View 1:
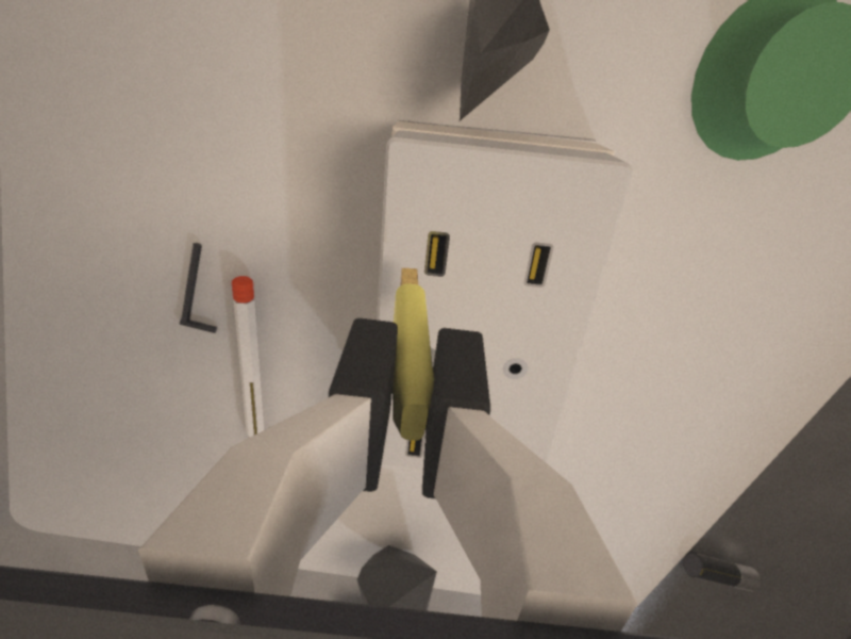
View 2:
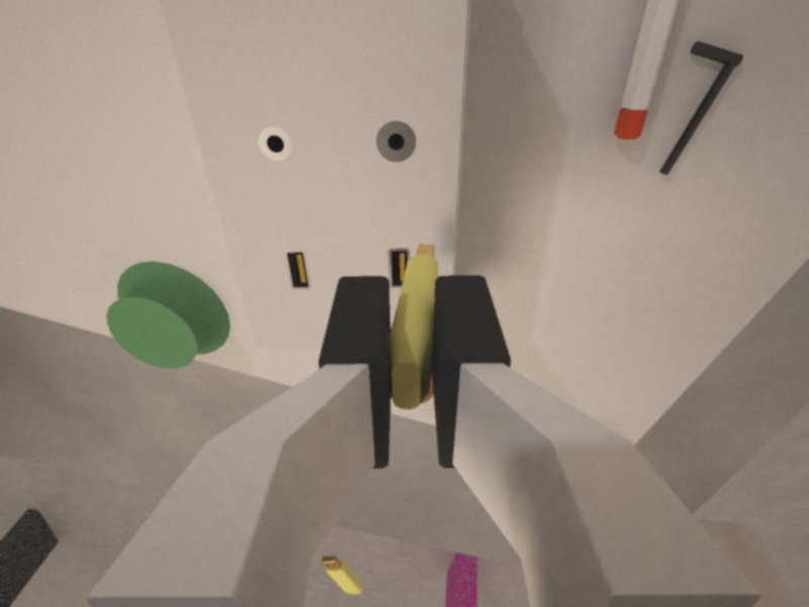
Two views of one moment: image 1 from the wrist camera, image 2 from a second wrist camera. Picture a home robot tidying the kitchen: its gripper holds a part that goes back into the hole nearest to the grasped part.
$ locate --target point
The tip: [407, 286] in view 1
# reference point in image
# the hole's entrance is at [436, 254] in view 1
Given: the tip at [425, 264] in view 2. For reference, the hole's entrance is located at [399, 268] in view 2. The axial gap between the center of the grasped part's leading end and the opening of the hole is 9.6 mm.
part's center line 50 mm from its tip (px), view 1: [413, 414]
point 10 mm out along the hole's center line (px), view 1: [436, 266]
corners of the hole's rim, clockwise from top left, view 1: [430, 233], [447, 235], [442, 274], [426, 272]
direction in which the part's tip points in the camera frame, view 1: [-0.05, -0.57, 0.82]
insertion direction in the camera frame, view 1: [0.04, -0.46, 0.89]
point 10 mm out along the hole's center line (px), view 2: [399, 286]
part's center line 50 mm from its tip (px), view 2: [407, 378]
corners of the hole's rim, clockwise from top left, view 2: [390, 250], [407, 250], [407, 286], [391, 286]
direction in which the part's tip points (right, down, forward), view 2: [0.11, -0.48, 0.87]
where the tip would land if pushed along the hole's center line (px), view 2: [424, 247]
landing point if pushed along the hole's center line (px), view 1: [410, 273]
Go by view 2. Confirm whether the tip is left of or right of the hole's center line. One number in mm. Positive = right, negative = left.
7.6
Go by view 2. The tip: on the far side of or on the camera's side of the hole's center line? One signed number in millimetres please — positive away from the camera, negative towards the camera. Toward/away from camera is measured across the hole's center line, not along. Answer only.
-6.8
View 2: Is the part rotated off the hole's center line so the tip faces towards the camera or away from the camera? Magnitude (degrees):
away, 7°
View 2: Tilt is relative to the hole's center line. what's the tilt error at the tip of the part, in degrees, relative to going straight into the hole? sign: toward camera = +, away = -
-7°
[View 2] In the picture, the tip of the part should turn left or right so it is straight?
left
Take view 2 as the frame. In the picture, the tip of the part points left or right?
right
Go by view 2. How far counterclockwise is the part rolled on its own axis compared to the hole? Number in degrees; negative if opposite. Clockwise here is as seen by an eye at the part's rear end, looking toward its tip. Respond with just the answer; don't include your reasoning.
-1
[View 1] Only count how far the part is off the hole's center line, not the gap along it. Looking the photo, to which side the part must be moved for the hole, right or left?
Right
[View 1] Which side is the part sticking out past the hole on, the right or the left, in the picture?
left
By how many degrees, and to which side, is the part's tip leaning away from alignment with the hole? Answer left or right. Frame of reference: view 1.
6 degrees, left
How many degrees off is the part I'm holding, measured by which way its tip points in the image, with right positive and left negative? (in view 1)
-6°
